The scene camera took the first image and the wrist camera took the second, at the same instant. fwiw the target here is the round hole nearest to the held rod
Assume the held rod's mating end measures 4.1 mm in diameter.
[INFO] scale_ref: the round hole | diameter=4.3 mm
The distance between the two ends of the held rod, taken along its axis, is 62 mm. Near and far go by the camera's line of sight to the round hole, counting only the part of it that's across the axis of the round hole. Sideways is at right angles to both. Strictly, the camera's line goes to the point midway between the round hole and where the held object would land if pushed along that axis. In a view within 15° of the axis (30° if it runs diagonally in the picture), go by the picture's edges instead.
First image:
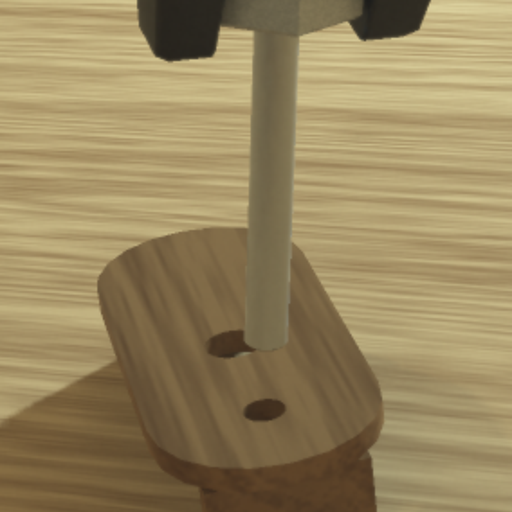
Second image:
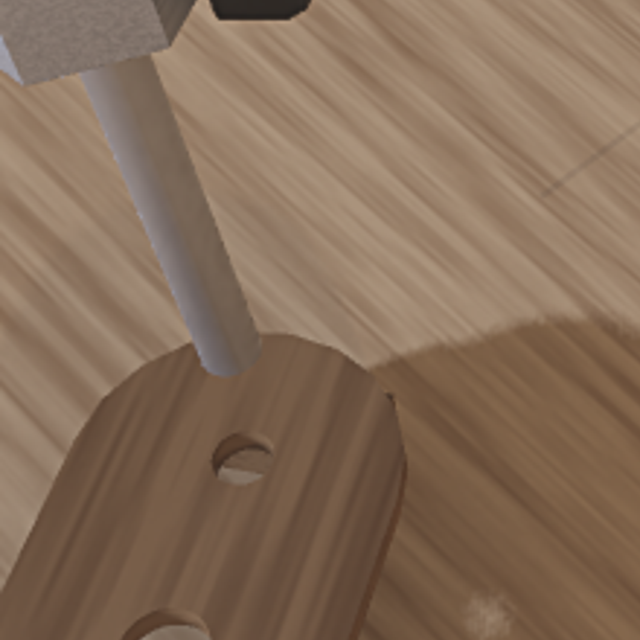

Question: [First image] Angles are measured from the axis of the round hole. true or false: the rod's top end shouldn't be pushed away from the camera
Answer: false
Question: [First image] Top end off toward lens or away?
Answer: toward
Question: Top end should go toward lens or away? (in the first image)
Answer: away
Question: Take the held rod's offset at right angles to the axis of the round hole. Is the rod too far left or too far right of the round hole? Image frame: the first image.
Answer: right
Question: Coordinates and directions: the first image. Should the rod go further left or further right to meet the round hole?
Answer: left
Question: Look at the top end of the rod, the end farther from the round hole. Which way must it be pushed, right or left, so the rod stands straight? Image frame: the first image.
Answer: Left
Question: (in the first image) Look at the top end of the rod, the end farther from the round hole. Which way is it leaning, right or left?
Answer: Right
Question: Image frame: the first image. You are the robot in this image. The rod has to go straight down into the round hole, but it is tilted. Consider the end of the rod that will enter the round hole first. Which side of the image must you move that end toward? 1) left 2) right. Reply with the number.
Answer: 2
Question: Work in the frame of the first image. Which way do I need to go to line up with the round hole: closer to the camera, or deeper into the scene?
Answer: Deeper into the scene.
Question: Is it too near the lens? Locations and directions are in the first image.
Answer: Yes
